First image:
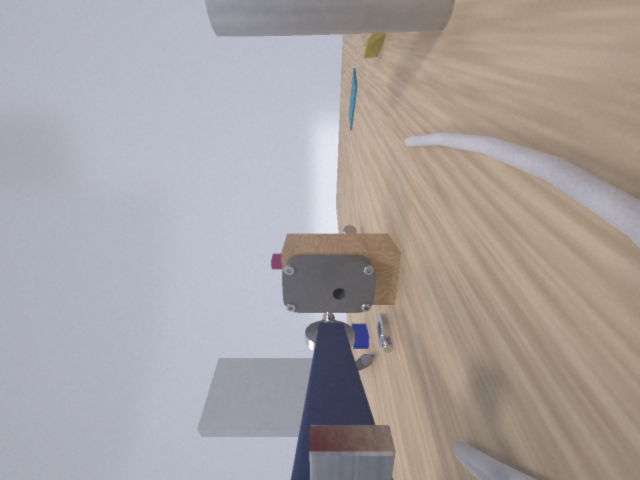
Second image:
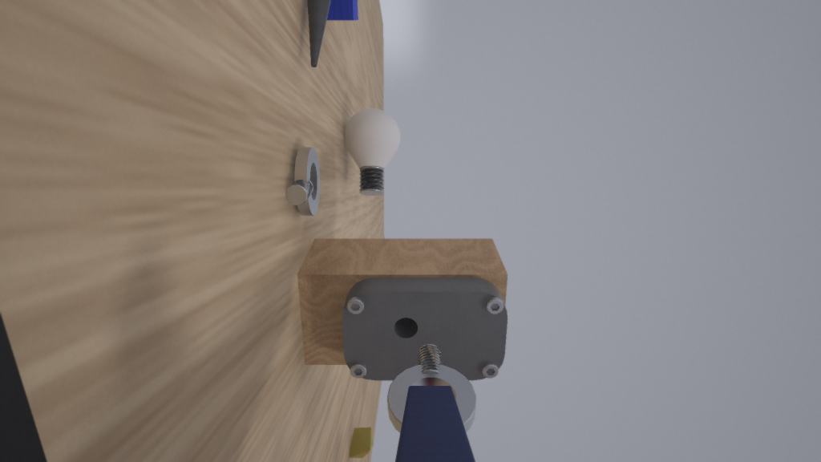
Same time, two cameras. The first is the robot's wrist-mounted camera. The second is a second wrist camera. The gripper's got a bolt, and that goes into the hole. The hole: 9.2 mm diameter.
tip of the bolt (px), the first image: (328, 317)
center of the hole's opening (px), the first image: (339, 293)
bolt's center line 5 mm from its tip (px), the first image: (328, 321)
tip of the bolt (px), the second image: (429, 352)
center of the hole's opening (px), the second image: (406, 328)
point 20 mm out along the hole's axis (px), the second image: (405, 358)
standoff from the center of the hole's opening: 21 mm
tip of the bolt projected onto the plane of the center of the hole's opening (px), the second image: (427, 320)
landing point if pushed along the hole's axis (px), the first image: (327, 298)

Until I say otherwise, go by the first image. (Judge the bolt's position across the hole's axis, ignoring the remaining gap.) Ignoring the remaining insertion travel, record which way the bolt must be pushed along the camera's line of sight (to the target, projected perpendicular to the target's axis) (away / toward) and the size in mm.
Toward, 3 mm

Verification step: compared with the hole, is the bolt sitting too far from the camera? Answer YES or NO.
YES

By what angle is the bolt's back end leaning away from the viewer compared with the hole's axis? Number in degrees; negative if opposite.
-10

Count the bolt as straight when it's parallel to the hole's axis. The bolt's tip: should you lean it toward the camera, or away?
toward

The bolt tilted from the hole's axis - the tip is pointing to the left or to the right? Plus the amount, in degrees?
left, 1°
